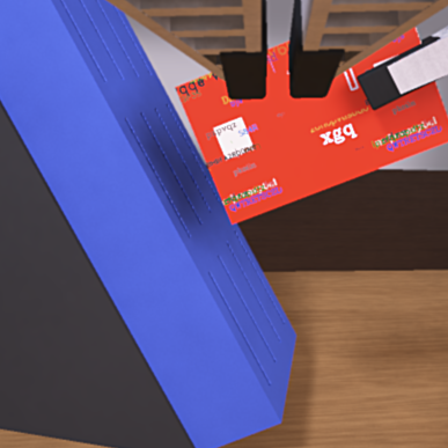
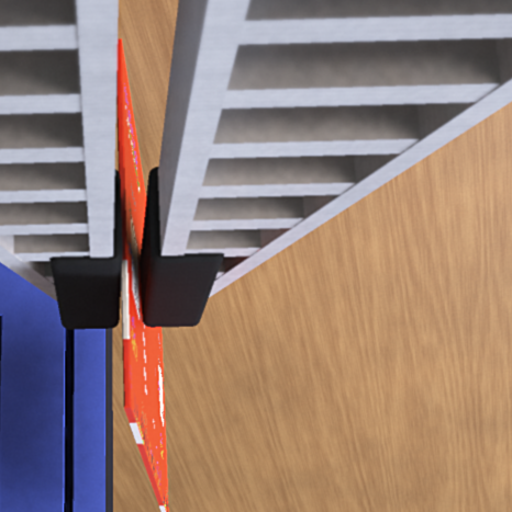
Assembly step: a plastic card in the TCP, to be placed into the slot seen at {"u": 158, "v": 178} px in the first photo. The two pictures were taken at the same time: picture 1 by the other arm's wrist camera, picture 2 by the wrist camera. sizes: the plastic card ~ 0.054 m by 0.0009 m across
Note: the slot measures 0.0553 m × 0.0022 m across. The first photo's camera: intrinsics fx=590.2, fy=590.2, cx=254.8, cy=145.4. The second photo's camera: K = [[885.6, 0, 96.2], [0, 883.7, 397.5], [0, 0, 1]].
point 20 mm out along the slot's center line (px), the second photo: [65, 404]
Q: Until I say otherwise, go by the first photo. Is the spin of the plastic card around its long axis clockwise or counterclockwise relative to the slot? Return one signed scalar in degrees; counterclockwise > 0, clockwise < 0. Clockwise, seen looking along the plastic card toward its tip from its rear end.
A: +1.2
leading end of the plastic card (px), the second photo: [162, 400]
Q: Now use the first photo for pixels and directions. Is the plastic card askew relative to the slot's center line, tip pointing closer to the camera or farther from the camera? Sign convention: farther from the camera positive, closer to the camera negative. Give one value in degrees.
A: -7.2
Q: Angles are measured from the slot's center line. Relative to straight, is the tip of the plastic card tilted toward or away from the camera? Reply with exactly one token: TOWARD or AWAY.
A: TOWARD
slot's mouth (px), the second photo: [68, 419]
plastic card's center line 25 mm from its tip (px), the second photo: [154, 363]
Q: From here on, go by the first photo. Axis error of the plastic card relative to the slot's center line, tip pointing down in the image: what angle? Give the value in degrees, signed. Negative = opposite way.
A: -5.5
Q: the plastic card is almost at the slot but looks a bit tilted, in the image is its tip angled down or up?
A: its tip is angled up.
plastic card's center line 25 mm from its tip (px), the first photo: [267, 131]
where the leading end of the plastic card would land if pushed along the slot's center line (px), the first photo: [138, 189]
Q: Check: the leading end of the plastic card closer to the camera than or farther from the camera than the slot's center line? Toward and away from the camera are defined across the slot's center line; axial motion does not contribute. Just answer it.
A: closer
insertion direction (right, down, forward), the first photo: [-0.87, 0.44, 0.21]
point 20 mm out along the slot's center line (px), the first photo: [199, 157]
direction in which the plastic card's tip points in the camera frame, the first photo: [-0.93, 0.36, 0.09]
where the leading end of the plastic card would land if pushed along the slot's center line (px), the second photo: [155, 422]
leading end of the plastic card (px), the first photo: [203, 156]
